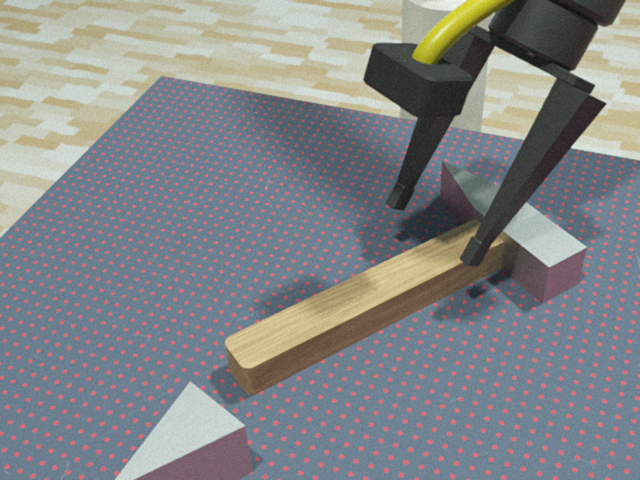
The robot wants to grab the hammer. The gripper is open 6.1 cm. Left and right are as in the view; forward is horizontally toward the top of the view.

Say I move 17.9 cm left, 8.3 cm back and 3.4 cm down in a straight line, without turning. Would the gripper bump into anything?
Yes
